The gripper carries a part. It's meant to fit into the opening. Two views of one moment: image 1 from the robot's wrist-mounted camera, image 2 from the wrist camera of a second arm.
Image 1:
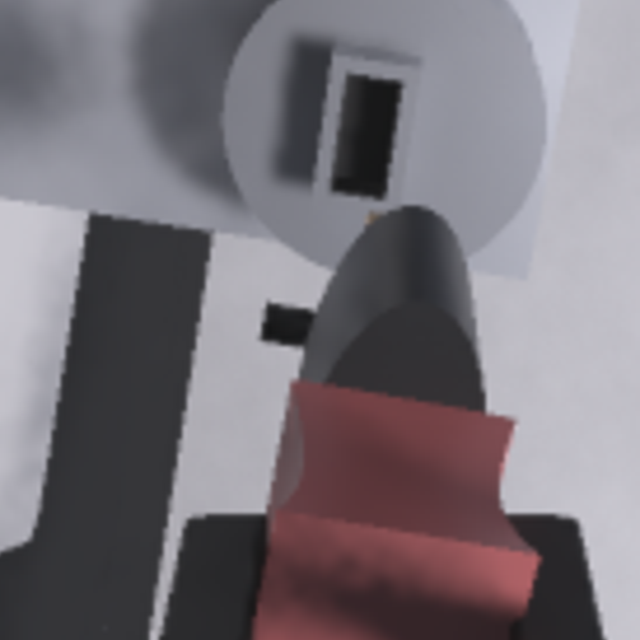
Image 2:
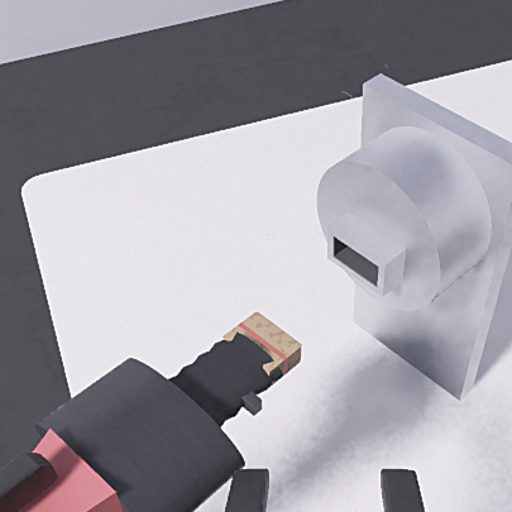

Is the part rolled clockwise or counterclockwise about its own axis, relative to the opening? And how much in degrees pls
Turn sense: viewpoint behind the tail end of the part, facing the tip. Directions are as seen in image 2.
clockwise, 2.6°

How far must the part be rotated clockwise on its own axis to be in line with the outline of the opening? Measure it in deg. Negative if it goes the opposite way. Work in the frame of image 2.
-2.6

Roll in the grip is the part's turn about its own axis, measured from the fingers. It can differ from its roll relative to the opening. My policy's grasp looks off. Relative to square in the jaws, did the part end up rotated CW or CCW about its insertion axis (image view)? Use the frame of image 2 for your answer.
CW

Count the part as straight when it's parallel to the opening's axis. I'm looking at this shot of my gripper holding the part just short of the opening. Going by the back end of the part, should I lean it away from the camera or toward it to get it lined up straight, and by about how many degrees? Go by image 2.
Away from the camera, 4.1°

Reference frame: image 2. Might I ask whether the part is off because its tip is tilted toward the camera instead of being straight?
No

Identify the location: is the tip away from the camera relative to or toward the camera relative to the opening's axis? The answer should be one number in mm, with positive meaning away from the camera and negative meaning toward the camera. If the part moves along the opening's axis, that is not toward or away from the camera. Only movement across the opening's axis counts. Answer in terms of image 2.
-7.6

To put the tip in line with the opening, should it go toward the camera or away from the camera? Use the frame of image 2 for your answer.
away

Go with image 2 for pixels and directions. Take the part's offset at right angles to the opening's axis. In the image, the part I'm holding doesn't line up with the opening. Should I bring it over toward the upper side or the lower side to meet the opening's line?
upper
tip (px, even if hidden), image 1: (382, 272)
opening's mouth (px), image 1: (365, 137)
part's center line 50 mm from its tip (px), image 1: (382, 493)
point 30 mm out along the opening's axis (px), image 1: (352, 199)
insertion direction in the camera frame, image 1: [0.04, -0.32, 0.95]
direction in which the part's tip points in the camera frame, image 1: [0.00, -0.38, 0.93]
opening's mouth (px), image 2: (355, 261)
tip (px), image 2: (279, 335)
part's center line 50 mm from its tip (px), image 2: (97, 479)
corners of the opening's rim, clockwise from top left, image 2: (333, 236), (377, 267), (376, 286), (333, 256)
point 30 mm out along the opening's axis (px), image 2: (266, 326)
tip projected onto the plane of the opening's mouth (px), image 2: (376, 262)
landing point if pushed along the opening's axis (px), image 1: (391, 196)

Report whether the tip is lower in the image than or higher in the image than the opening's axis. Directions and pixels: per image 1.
lower

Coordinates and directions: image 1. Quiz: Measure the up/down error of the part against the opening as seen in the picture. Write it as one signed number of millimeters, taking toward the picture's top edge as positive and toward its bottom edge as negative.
-7.7 mm
